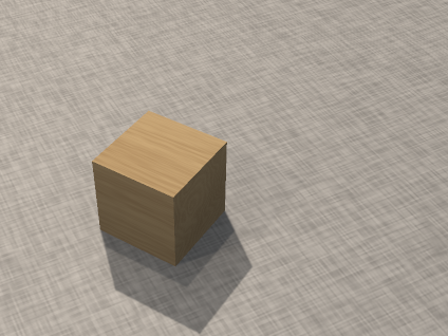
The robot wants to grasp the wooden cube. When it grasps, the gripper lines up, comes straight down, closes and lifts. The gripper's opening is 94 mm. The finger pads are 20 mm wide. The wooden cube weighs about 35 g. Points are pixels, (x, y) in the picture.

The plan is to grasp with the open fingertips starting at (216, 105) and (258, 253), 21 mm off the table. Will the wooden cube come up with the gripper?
No
